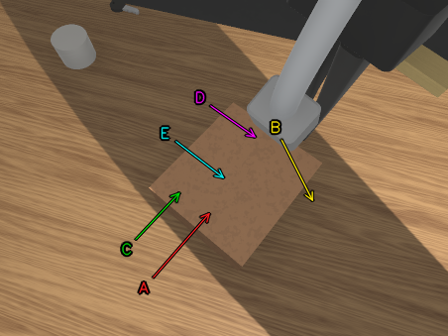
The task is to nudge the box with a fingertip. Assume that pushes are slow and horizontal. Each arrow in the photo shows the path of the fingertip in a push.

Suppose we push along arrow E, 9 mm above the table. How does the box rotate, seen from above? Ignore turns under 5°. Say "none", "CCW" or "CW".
none
